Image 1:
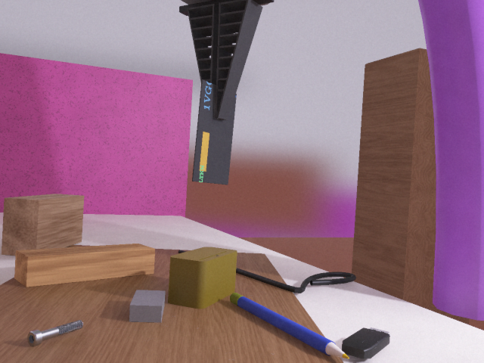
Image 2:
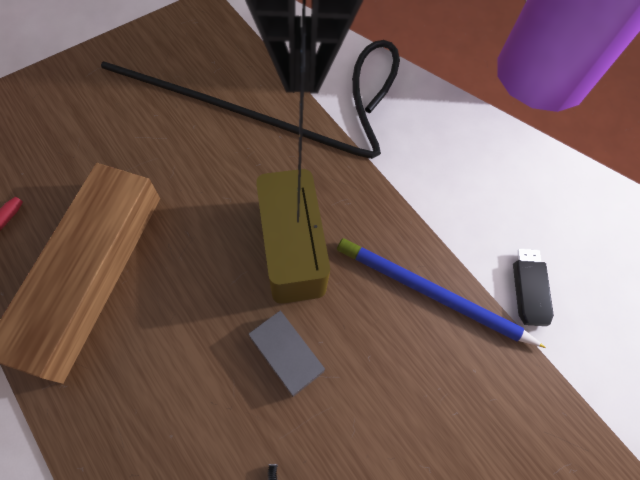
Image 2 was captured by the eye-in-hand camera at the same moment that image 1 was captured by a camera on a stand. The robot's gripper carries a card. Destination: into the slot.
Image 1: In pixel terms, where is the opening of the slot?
(213, 255)
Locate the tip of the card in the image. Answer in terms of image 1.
(210, 183)
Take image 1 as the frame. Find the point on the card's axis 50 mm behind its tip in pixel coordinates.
(216, 127)
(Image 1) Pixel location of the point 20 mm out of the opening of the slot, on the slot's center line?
(215, 232)
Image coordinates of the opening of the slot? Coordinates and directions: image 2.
(309, 227)
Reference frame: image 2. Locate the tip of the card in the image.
(299, 171)
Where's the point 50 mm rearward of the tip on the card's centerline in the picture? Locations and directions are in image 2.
(301, 93)
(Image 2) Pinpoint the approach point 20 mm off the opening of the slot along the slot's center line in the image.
(310, 211)
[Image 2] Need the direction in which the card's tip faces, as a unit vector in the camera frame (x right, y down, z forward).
[-0.06, 0.44, 0.89]
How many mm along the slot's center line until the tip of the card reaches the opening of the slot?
63 mm
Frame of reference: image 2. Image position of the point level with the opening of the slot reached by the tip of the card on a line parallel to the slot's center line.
(298, 229)
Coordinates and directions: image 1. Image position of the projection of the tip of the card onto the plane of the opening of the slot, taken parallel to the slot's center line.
(206, 254)
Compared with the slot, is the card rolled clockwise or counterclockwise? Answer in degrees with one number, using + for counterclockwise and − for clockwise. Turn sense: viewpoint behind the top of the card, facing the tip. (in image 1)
-10
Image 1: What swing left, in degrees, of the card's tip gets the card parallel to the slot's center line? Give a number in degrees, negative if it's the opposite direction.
-2
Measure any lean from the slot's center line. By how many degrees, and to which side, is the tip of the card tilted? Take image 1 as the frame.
2° to the left
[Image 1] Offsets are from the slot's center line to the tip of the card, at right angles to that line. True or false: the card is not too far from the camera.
False
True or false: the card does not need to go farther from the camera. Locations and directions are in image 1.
True
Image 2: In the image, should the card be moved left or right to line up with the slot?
Right
